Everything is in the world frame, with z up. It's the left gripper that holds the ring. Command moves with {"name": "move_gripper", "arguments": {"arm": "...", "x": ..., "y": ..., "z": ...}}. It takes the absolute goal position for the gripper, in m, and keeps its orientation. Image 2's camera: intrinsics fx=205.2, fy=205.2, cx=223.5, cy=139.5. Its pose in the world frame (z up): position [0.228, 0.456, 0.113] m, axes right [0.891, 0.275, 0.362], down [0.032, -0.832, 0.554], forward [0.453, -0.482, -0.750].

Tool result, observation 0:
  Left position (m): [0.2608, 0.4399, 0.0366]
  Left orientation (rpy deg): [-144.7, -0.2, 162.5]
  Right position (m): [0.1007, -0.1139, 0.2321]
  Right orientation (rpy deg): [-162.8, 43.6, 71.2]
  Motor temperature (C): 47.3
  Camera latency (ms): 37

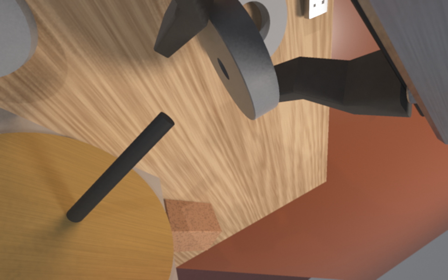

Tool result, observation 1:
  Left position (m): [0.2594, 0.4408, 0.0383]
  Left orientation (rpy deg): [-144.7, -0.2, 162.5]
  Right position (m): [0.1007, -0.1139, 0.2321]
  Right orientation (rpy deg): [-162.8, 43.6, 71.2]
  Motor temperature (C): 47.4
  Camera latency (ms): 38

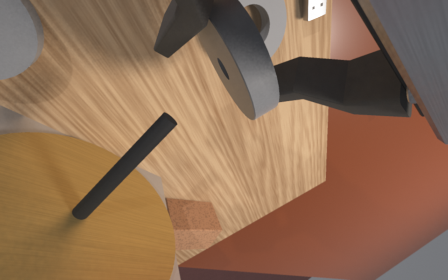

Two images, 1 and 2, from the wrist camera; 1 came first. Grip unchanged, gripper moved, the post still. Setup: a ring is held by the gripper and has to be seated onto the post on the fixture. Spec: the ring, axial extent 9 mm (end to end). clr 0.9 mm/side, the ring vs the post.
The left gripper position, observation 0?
[0.2608, 0.4399, 0.0366]

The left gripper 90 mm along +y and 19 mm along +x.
{"name": "move_gripper", "arguments": {"arm": "left", "x": 0.2784, "y": 0.5308, "z": 0.0383}}

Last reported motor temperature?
47.4 C
